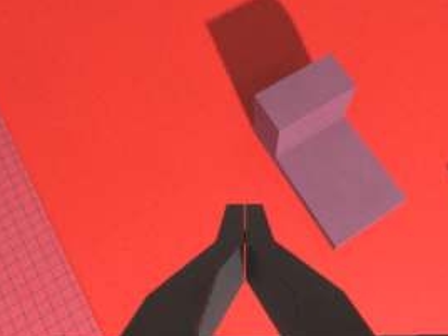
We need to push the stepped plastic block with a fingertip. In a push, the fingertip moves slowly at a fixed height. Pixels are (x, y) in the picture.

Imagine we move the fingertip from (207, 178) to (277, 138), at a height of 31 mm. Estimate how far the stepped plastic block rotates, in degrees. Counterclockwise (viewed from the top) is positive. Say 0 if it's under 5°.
0
